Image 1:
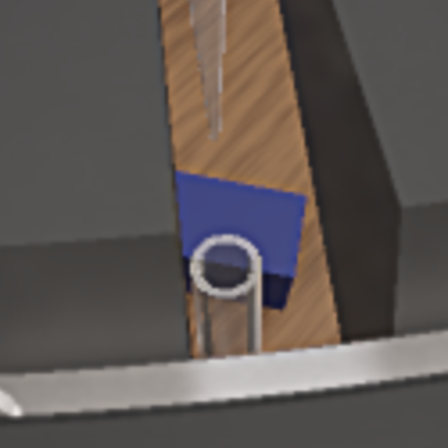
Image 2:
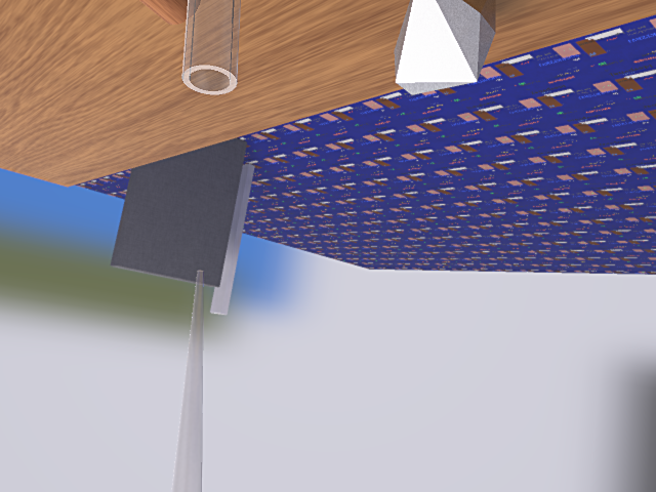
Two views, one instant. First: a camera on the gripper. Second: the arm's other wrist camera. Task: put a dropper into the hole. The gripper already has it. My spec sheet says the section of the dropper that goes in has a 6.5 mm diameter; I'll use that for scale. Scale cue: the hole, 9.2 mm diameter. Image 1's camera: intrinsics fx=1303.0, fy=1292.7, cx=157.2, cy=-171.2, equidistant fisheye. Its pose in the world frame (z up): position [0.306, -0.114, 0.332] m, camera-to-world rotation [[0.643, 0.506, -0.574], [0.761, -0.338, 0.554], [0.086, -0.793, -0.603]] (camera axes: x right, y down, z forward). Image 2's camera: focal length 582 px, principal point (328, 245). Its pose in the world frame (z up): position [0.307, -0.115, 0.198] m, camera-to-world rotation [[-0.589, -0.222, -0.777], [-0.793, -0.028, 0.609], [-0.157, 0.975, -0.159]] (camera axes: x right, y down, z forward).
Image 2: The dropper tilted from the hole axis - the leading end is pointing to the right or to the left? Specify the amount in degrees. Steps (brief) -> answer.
Leading end at (200, 271)
30 mm back along its center line: (190, 424)
If it were straight, that would be at (191, 424)
The difference has a component of 0.4 px to the left
At about 5.41 px/mm, that's 0.4 / 5.41 = 0.1 mm
Its rear end leans asin(0.1 / 30) = 0° that way
So: 0 degrees
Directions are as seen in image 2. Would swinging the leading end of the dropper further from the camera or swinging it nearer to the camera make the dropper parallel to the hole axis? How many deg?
0 degrees
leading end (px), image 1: (214, 136)
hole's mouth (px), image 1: (225, 265)
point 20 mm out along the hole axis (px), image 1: (223, 211)
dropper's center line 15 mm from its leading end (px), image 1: (211, 78)
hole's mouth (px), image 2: (209, 80)
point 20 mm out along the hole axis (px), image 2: (204, 161)
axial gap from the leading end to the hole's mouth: 44.5 mm
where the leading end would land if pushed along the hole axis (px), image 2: (212, 78)
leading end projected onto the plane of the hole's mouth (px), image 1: (222, 270)
